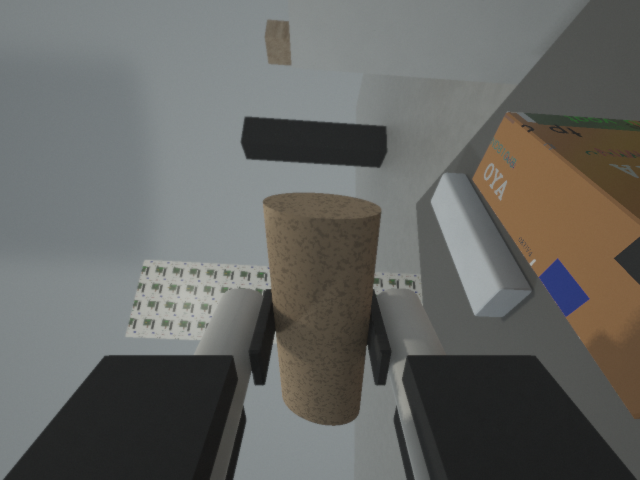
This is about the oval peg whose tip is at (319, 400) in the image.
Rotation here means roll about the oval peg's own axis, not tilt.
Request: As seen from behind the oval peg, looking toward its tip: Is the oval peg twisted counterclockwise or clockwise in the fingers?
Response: Clockwise
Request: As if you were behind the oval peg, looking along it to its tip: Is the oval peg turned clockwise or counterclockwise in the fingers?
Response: Clockwise
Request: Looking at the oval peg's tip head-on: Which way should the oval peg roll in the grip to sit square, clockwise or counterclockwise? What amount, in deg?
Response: Clockwise, 17°
